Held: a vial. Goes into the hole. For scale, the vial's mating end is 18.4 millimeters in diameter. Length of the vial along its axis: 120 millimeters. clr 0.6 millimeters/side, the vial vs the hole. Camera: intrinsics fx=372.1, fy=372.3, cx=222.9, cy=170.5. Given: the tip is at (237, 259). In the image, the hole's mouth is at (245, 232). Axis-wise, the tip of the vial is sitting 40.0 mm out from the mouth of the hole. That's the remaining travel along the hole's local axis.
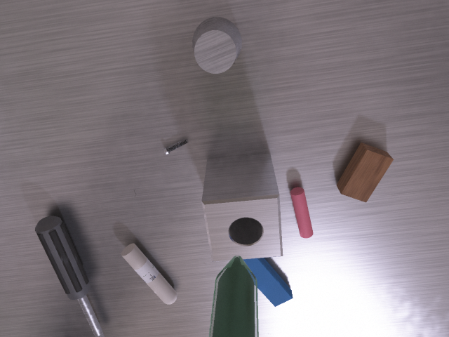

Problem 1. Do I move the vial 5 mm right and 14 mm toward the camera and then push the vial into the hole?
No. That move goes the wrong way. Tilt the vial's tail end 2.5° right and 2.6° away from the camera, pivoting on its tip. Move the vial 5 mm right and 14 mm away from the camera. Then guide it straight in.
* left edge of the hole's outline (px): (229, 232)
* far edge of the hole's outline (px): (246, 245)
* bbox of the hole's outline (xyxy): [229, 218, 262, 245]
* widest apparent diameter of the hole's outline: 33 px
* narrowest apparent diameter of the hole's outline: 27 px
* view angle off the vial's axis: 38.3°
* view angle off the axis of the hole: 36.8°
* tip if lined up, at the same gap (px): (248, 281)
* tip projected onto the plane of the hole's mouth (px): (236, 212)
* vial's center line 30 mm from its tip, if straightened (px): (238, 309)
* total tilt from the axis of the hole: 3.6°
